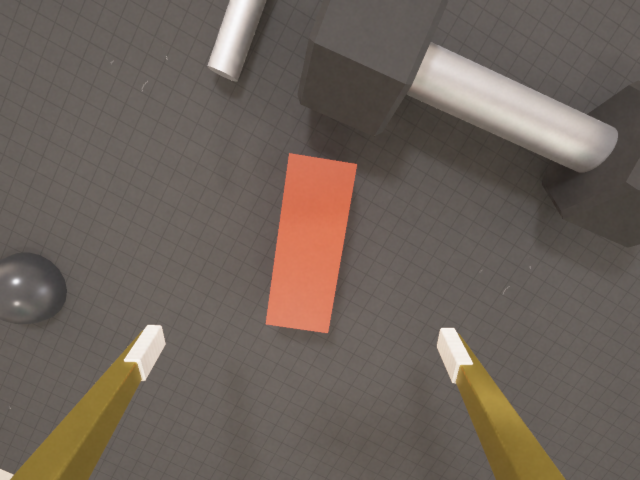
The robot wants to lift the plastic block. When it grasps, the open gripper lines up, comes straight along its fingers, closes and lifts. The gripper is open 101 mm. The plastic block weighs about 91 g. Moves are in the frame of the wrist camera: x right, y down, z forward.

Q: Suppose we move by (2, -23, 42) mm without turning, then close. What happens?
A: The fingers miss it, and close on air.
